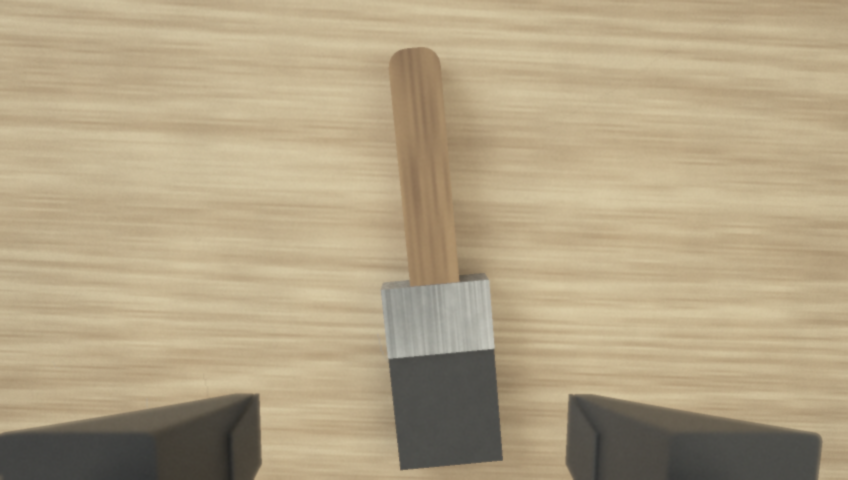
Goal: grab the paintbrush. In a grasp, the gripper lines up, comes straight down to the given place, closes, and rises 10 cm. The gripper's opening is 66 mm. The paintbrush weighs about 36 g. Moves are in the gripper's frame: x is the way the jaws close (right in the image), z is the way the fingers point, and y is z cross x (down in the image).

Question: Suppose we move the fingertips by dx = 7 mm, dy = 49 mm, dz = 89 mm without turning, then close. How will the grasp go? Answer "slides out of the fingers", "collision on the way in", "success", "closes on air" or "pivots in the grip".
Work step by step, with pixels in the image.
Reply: Open fingertips: (348, 437) and (516, 437)
Their height above the table: 6 mm
Way in: clear.
The fingers overlap it by 6 mm from their tips.
Width at the pads: 40 mm
Once gripped, the pads press on it head-on.
Weight: about 36 g
Center of mass: (435, 294), 59 mm horizontally from the middle of where it's gripped
The pads can hold that.
Answer: success
